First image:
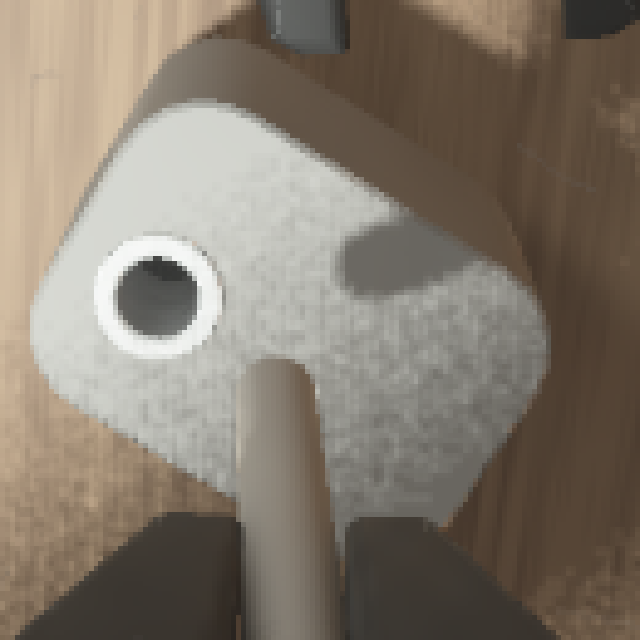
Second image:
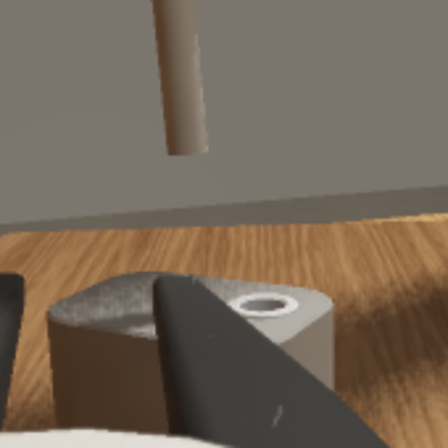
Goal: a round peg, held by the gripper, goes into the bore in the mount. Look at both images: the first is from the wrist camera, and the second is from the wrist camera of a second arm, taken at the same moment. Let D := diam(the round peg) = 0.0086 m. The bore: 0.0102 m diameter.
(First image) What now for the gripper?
Tilt the round peg's tail end 2.3 degrees to the left, pivoting on its tip. Move the round peg 15 mm to the left and 2 mm toward the top of the picture. Then slide it straight in.
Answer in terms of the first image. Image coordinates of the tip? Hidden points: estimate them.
[275, 394]
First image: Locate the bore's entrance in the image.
[158, 299]
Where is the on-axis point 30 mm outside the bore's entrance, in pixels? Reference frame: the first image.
[140, 368]
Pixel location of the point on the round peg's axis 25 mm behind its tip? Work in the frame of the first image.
[282, 475]
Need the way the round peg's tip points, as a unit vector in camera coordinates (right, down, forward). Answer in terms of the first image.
[-0.03, -0.35, 0.93]
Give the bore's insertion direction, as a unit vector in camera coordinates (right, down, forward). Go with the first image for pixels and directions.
[0.01, -0.34, 0.94]
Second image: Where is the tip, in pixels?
[187, 152]
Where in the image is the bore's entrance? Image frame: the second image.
[262, 303]
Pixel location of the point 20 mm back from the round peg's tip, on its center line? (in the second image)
[178, 58]
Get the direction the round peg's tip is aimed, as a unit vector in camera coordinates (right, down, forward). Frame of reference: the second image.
[0.11, 0.97, 0.23]
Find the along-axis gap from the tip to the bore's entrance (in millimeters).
34
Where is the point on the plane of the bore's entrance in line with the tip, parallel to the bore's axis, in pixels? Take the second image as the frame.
[194, 304]
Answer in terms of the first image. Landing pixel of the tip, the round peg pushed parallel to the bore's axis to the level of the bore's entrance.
[279, 313]
